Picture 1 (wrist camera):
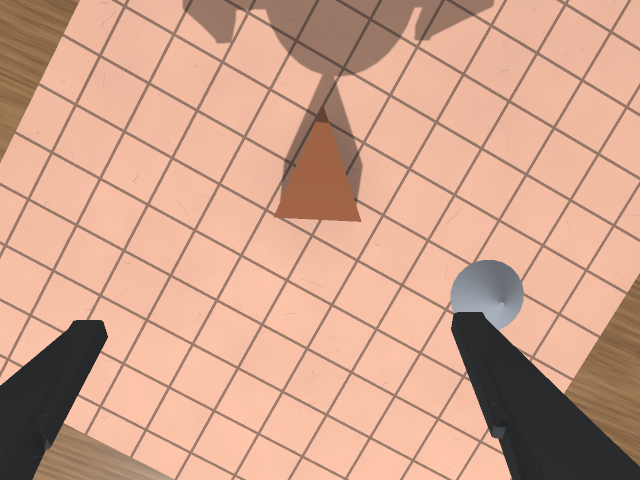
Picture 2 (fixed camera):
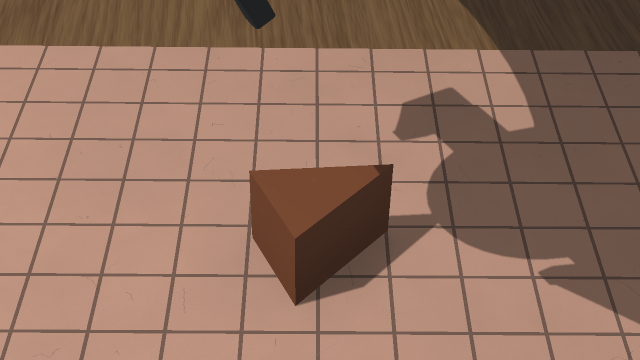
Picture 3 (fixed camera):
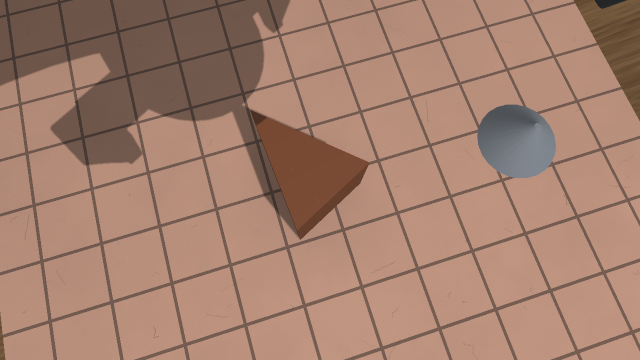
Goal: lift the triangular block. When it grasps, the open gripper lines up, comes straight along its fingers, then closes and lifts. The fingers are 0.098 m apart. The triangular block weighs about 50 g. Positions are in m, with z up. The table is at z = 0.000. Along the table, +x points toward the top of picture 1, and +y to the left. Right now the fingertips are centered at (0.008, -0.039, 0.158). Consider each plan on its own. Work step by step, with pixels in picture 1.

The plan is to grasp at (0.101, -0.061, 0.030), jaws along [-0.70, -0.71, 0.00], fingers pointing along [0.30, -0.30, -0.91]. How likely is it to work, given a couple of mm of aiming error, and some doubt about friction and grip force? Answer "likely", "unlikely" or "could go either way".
Open fingertips: (269, 18) and (399, 152)
Their height above the table: 0.030 m
Way in: clear.
Between the pads: nothing. They close 0.005 m to the side of it.
Answer: unlikely

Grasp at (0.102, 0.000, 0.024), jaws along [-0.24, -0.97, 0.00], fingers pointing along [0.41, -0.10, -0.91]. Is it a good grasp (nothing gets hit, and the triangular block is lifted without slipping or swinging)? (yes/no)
Open fingertips: (134, 62) and (311, 107)
Their height above the table: 0.024 m
Way in: a finger hits the triangular block at (314, 125).
Answer: no

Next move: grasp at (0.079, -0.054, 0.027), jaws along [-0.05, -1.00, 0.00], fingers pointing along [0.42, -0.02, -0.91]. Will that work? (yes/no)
Open fingertips: (232, 123) and (412, 132)
Their height above the table: 0.027 m
Way in: clear.
The fingers overlap it by 0.016 m from their tips.
Width at the pads: 0.014 m
Once gripped, the pads press on it about 25° from head-on.
Weight: about 50 g
Center of mass: (318, 182)
The pads can hold that.
Answer: yes

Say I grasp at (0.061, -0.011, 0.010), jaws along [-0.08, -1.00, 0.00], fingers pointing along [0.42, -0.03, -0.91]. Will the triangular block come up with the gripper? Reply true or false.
Open fingertips: (164, 156) and (332, 170)
Their height above the table: 0.010 m
Way in: a finger hits the triangular block at (346, 203).
Answer: false

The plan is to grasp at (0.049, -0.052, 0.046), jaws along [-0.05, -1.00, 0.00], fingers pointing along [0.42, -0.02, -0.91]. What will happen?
Open fingertips: (223, 178) and (414, 187)
Their height above the table: 0.046 m
Way in: clear.
Between the pads: nothing. They close 0.004 m short of it.
Answer: The fingers miss it, and close on air.

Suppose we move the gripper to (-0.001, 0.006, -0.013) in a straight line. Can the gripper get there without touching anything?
Path of the gripper's tip: (279, 324) to (227, 263)
Height above the table: 0.158 m to -0.013 m
After 0.164 m, a finger hits the table at (148, 271).
Answer: No.
